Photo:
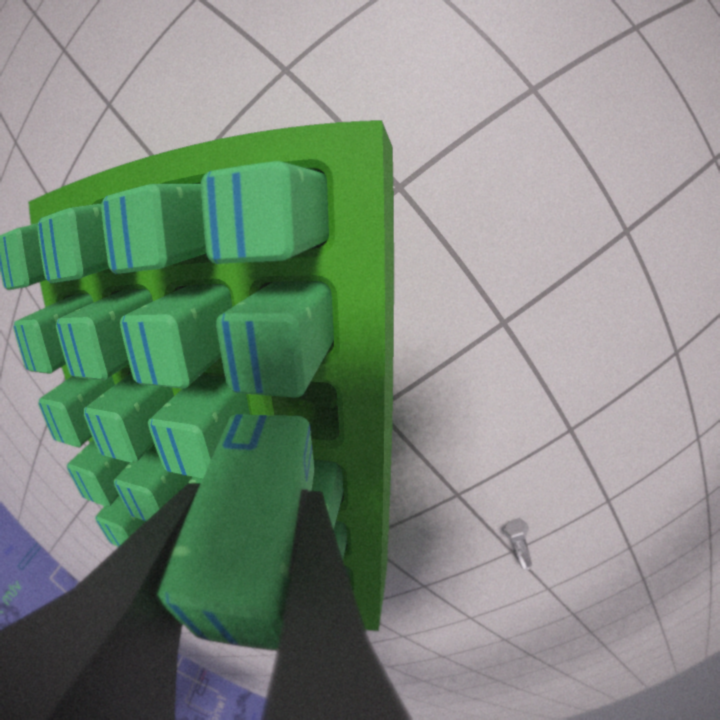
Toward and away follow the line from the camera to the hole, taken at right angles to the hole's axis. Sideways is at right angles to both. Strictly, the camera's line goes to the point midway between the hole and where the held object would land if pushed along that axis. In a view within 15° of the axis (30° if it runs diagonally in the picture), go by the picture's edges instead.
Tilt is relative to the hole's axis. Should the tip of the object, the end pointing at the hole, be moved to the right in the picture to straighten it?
Yes

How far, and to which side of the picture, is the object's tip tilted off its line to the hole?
9° to the left

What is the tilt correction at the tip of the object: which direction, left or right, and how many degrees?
Right, 9°

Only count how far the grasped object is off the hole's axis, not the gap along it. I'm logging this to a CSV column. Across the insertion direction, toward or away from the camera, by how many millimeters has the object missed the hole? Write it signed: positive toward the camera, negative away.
4.9

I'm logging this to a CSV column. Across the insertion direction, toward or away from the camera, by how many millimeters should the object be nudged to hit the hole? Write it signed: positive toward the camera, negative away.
-4.9

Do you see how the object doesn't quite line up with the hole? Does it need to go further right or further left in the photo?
It needs to go further right.

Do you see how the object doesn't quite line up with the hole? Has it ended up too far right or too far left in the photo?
It's ended up too far left.
